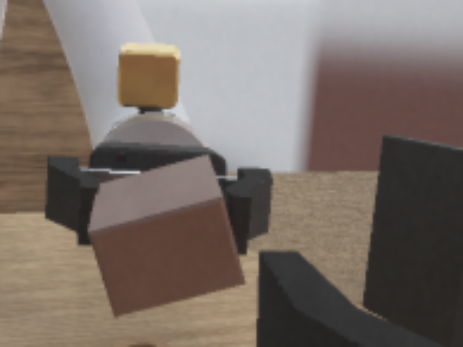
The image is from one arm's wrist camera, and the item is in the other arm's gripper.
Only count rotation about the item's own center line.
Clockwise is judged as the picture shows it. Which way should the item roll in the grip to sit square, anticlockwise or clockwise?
Clockwise
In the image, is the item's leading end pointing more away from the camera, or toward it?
Toward
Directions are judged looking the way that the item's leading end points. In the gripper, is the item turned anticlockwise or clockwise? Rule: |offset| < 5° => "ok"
Clockwise
